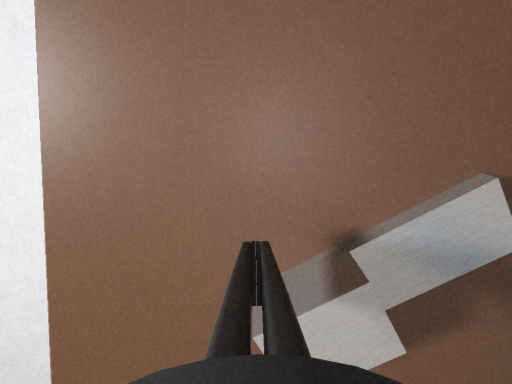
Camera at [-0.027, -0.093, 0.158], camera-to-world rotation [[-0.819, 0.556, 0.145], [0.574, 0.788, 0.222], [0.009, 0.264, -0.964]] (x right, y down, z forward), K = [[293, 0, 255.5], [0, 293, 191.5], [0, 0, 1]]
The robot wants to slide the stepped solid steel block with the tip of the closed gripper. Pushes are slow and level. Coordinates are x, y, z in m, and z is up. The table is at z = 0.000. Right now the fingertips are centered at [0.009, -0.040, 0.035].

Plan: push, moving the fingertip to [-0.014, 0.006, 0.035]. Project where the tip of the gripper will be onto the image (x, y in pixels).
[347, 299]

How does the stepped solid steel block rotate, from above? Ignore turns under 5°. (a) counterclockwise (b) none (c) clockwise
b

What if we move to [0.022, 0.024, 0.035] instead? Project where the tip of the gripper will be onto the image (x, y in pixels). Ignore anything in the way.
[304, 359]
